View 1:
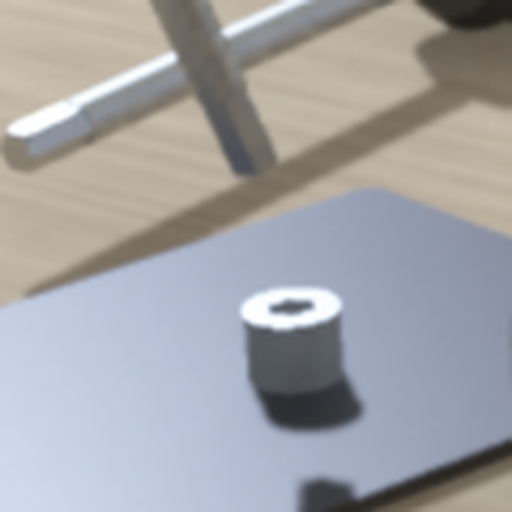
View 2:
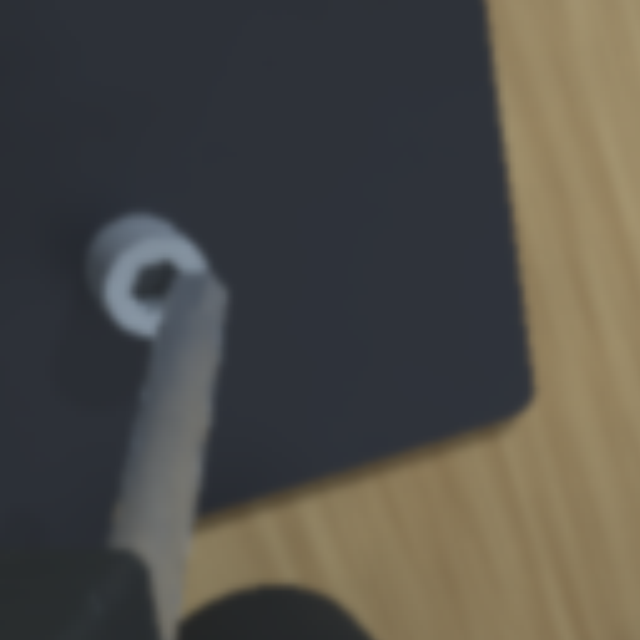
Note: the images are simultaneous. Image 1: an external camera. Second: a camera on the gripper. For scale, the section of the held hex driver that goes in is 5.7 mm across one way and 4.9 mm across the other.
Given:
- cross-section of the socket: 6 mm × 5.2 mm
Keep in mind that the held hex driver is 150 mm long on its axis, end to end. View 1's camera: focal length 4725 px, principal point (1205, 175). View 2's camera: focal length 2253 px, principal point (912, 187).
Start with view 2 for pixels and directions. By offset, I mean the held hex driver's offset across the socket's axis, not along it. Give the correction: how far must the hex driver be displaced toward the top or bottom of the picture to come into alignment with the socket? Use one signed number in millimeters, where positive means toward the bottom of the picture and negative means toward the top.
+4.2 mm

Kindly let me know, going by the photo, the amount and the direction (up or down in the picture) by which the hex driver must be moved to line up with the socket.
Down, 4.2 mm

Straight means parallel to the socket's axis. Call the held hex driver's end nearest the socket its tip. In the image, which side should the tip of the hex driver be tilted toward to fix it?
Left

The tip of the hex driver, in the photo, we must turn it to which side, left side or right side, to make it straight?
left
